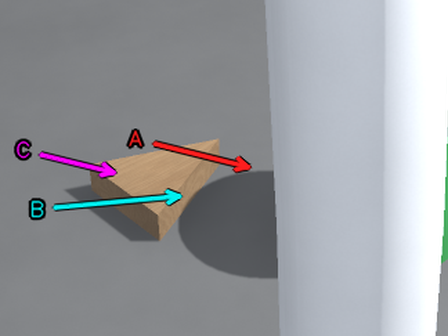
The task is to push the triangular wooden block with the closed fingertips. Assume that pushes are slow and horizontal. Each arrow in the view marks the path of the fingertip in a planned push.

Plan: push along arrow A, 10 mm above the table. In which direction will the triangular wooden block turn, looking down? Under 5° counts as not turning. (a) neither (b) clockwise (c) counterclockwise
b
